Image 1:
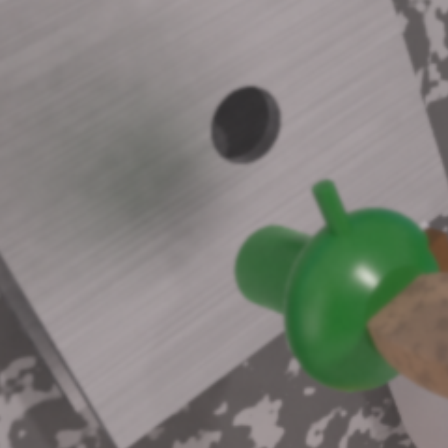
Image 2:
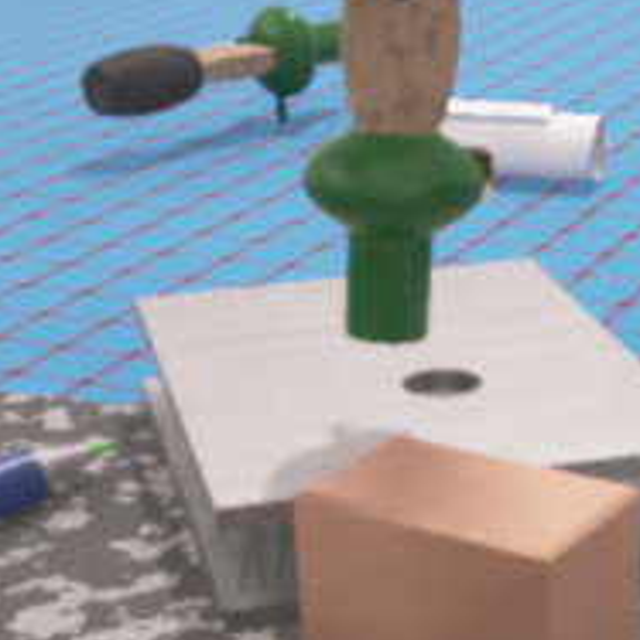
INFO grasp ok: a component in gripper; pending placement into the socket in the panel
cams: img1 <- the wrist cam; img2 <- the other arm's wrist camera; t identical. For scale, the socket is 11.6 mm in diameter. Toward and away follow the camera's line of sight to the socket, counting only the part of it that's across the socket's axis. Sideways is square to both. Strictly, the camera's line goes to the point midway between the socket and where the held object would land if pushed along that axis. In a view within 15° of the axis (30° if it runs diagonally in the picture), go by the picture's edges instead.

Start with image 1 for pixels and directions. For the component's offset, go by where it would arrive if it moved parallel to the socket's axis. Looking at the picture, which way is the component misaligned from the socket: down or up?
Down

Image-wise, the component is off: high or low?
Low

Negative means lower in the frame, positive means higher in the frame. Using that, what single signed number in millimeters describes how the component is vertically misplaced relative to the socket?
-15.8 mm

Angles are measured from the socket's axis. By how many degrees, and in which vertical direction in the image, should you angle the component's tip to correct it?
7° up

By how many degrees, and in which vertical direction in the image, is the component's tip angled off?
7° down
